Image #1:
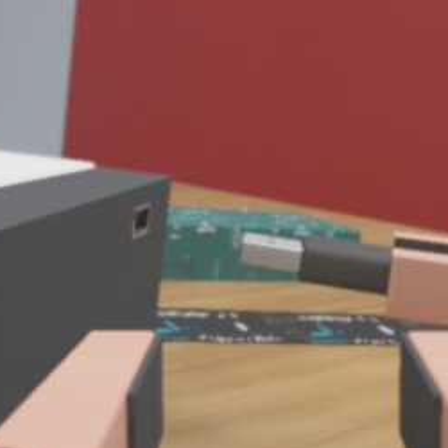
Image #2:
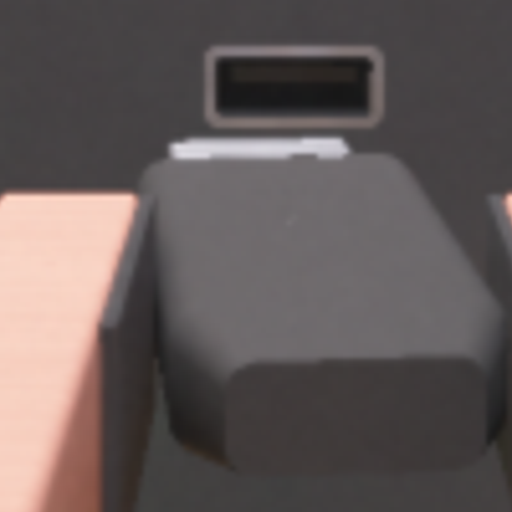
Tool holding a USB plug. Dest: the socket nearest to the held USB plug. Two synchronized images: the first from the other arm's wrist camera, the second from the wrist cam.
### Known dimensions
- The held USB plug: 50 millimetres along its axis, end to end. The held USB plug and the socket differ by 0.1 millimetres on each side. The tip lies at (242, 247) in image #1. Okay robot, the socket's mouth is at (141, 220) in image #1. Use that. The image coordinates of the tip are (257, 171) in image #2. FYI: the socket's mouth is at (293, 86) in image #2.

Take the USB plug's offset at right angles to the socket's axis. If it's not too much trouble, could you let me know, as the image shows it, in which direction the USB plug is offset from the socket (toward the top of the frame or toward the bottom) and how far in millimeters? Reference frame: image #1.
Toward the bottom of the frame, 3 mm
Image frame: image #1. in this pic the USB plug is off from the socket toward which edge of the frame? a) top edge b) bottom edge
b
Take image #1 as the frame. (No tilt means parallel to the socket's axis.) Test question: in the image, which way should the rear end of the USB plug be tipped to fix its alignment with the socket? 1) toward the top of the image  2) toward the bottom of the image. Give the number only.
1
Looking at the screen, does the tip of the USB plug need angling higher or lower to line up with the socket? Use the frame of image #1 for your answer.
Lower
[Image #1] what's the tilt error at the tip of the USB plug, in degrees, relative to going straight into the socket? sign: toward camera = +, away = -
+7°
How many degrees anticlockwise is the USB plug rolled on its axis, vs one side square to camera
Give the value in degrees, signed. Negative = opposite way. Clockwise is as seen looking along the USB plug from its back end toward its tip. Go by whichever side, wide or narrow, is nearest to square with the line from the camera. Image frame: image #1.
8
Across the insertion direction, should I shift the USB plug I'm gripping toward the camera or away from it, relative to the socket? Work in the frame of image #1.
I should shift it away from the camera.
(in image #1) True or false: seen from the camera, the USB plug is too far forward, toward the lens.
True
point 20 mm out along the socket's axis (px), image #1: (236, 233)
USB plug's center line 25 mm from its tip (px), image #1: (364, 267)
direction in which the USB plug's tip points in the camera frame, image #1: [-0.99, -0.16, 0.00]
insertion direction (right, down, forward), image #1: [-0.99, -0.13, 0.11]
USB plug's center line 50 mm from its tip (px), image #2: (355, 413)
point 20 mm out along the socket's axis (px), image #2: (293, 132)
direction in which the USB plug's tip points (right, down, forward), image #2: [-0.10, -0.16, 0.98]
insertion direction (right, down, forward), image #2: [0.01, -0.12, 0.99]
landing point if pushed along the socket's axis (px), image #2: (261, 117)
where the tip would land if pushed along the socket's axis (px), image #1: (137, 233)
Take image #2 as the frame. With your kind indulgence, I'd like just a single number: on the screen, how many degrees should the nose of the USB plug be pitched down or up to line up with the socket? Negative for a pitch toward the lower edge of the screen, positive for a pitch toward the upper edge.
-2°
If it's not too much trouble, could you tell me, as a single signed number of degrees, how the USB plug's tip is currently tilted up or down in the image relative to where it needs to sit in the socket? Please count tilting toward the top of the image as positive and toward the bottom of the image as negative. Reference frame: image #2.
+2°
